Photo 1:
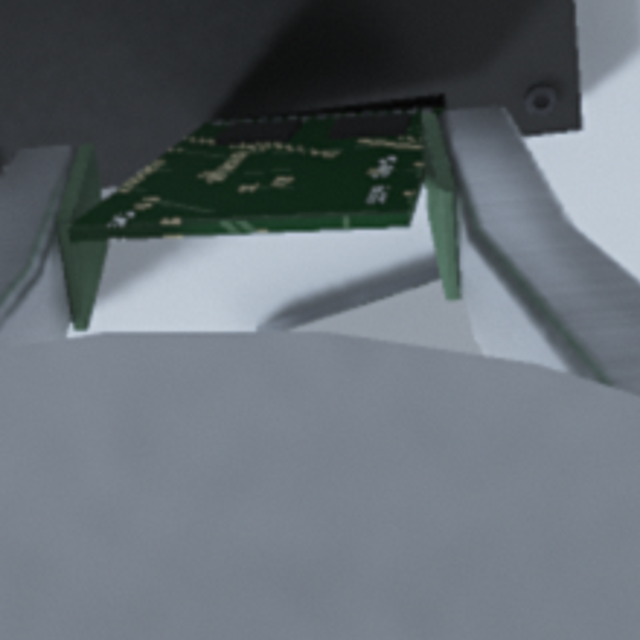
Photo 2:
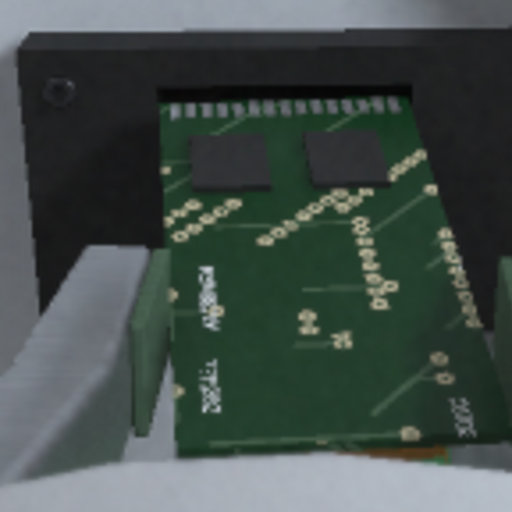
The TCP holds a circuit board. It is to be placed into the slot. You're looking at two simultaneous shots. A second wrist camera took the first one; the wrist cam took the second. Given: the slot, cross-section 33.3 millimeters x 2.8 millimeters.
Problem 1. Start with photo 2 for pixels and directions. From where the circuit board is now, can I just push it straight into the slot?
Not yet. Tilt the circuit board's back end 9 degrees left and 12 degrees to the near side, pivoting on its tip. Then push it straight in.
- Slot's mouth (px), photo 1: (324, 117)
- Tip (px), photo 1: (323, 120)
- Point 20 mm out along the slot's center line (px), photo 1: (328, 174)
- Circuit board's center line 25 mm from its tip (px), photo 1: (297, 152)
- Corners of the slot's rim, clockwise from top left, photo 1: (201, 123), (445, 93), (447, 112), (204, 142)
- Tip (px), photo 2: (283, 105)
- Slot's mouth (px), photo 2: (284, 96)
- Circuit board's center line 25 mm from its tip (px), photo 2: (303, 211)
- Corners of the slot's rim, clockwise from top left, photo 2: (156, 86), (412, 84), (411, 105), (157, 107)
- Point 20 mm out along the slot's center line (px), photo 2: (277, 144)
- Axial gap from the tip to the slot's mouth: 2.4 mm
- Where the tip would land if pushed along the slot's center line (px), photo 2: (284, 99)
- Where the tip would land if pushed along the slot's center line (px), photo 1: (323, 114)
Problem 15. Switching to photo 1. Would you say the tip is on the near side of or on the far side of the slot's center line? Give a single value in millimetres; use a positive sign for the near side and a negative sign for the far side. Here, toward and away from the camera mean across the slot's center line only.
0.5
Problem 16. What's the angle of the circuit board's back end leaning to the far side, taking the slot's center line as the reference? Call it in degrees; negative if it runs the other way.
-12
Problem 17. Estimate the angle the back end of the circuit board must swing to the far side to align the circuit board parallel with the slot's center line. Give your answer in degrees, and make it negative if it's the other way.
12
